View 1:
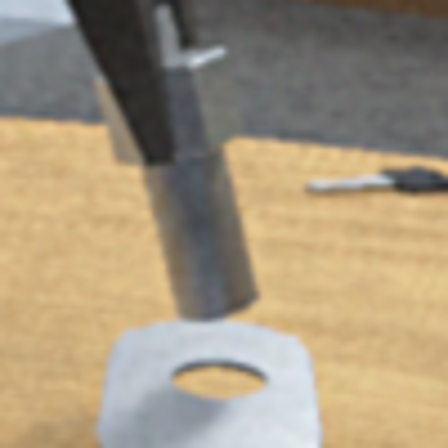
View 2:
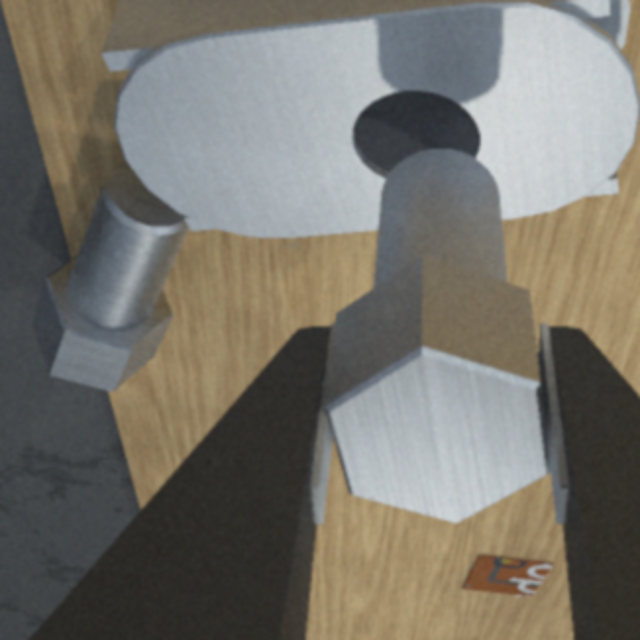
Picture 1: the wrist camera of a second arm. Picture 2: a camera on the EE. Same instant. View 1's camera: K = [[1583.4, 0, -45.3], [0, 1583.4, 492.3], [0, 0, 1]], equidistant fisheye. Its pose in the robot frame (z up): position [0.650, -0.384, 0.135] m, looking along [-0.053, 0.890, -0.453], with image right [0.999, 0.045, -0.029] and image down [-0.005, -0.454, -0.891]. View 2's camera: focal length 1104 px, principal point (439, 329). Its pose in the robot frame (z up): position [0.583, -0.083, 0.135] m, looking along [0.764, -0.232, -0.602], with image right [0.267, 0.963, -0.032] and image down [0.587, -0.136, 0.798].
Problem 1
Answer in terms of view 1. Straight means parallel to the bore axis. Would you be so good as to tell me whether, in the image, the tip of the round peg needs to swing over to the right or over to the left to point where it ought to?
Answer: It needs to swing 15° over to the left.
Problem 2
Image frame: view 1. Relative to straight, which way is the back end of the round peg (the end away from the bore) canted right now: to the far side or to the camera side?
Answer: Far side
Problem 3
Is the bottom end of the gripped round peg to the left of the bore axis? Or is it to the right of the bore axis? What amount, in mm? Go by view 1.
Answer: 1 mm left
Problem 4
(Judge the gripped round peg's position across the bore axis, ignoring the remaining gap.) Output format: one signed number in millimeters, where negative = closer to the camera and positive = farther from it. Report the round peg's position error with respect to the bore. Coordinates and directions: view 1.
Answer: 4
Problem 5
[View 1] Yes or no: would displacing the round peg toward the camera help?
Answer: Yes
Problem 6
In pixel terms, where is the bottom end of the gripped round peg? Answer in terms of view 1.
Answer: (219, 309)
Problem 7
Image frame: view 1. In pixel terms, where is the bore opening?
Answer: (219, 378)
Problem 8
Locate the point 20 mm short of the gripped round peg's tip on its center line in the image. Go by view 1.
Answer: (194, 204)
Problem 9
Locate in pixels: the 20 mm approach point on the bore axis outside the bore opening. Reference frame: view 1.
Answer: (223, 274)
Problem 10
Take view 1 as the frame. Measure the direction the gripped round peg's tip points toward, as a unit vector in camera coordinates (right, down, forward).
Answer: [0.27, 0.90, 0.33]
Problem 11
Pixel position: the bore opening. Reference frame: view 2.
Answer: (416, 140)
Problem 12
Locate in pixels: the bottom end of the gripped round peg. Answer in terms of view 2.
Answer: (440, 198)
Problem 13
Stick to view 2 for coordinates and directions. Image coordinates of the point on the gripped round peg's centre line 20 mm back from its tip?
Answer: (440, 287)
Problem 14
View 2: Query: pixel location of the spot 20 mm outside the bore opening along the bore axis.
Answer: (409, 250)
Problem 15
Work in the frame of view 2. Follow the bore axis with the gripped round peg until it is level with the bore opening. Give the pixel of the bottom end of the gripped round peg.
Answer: (443, 134)
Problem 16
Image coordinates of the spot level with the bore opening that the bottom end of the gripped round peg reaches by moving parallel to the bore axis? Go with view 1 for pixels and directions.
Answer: (216, 370)
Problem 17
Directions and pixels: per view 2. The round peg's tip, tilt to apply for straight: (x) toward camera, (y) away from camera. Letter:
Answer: x
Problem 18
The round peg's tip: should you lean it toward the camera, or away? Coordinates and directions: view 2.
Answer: toward
